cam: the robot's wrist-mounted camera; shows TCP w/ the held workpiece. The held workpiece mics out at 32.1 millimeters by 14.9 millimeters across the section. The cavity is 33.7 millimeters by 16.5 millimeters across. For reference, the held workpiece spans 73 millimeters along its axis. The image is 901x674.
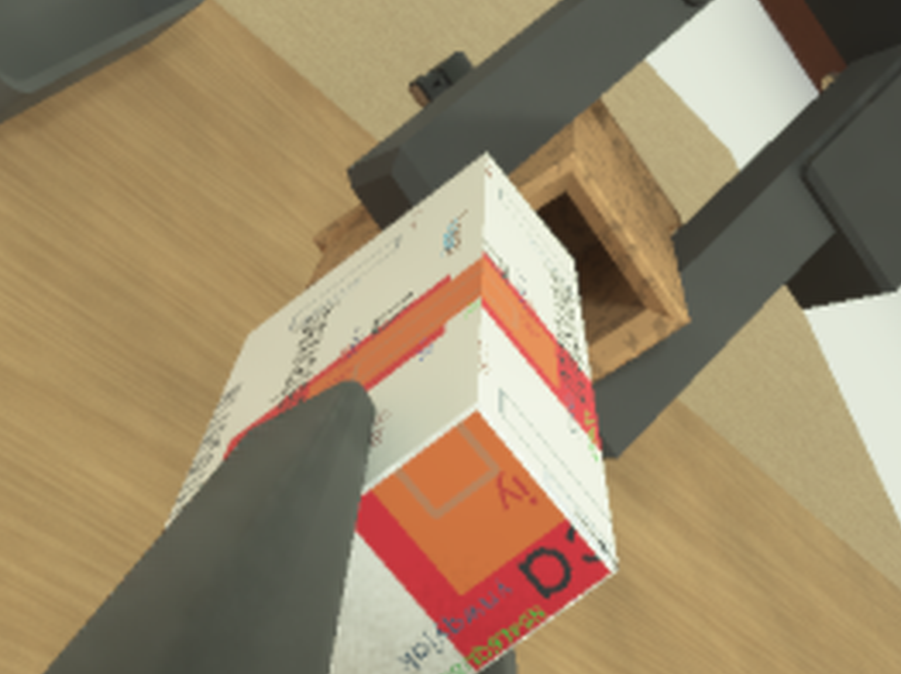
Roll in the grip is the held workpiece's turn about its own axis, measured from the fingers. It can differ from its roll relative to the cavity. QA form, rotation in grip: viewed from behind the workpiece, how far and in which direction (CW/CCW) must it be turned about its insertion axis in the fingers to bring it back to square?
9° CW

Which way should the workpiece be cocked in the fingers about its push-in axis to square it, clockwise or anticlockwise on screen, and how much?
clockwise, 9°

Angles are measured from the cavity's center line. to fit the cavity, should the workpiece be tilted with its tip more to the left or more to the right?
right

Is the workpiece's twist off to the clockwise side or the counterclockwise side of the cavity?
counterclockwise

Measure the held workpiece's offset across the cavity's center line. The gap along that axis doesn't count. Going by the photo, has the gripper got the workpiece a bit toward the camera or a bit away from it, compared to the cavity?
A bit toward the camera, 6 mm.

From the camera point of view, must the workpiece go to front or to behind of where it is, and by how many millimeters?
To behind, 6 mm

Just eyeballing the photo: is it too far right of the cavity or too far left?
It's too far left.
